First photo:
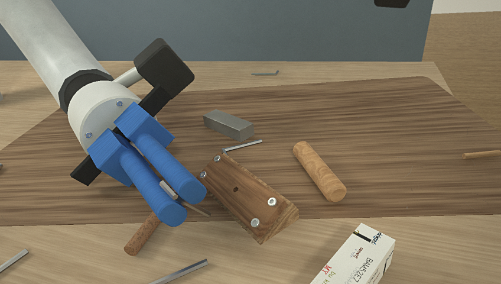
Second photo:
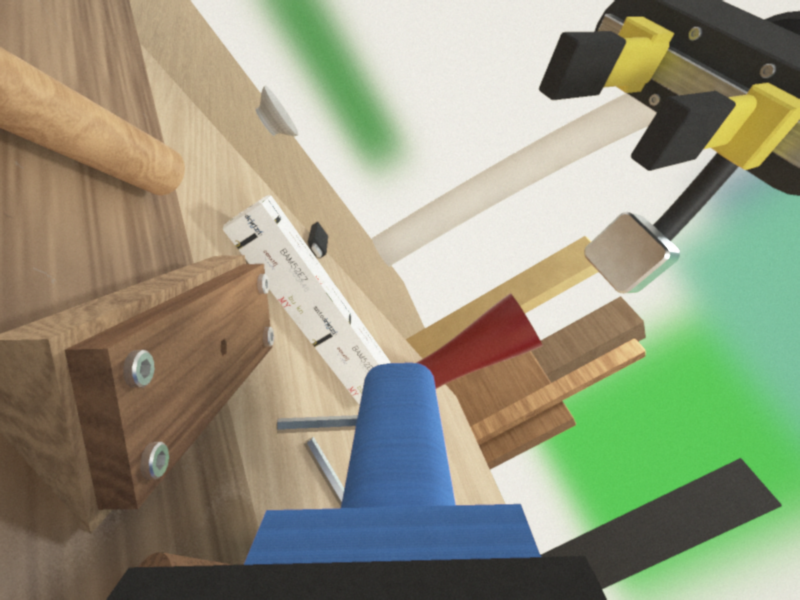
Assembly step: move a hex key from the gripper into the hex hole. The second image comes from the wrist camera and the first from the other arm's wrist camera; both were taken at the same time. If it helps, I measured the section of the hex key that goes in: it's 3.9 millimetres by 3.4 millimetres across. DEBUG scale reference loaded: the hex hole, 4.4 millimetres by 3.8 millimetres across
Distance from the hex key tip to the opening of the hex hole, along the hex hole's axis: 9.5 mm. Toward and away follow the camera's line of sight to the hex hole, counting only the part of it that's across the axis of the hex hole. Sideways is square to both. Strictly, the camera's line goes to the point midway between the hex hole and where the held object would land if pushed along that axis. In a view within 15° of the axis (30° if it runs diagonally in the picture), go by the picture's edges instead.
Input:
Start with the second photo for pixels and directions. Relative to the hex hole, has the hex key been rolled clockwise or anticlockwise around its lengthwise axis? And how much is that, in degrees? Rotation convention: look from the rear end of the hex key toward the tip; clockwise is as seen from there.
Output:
Unclear from this view: probably between 15° clockwise and 16° anticlockwise. A closer look or another angle would help.
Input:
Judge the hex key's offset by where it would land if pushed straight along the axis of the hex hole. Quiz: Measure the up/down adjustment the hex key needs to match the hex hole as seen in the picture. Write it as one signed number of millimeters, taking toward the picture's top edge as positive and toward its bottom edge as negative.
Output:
+19.9 mm
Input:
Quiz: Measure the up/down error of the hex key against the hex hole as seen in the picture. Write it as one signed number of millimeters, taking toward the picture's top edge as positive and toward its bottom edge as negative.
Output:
-19.9 mm
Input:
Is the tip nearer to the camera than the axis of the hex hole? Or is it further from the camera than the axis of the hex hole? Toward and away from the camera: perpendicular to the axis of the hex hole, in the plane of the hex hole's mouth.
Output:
Further
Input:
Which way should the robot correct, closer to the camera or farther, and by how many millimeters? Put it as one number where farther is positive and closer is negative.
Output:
-14.5 mm
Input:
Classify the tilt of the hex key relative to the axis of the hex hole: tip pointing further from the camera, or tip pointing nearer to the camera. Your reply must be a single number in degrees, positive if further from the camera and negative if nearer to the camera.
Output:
-8
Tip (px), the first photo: [209, 214]
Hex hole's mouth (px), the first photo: [235, 189]
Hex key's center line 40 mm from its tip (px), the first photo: [172, 194]
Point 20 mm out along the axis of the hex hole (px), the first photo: [220, 175]
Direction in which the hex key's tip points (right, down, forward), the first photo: [0.42, 0.47, 0.78]
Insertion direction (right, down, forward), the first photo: [0.48, 0.56, 0.68]
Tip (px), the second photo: [277, 425]
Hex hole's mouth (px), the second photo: [223, 347]
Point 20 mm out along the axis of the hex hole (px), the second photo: [305, 345]
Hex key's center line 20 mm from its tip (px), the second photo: [352, 422]
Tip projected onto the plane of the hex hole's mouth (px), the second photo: [242, 426]
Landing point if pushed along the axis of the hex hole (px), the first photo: [216, 219]
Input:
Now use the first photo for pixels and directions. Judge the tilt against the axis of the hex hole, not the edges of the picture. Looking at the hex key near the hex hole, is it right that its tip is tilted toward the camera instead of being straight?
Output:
No
